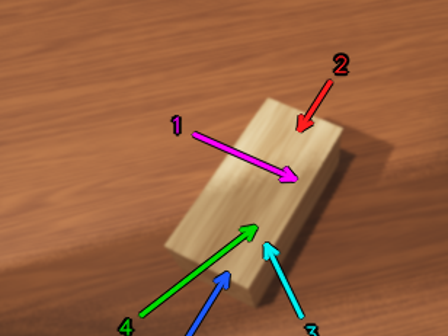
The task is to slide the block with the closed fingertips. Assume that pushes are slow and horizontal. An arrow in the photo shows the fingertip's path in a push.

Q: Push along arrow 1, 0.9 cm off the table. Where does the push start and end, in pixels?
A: From [194, 134] to [294, 178]

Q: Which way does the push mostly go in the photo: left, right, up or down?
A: right

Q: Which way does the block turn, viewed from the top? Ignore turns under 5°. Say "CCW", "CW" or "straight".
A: CW
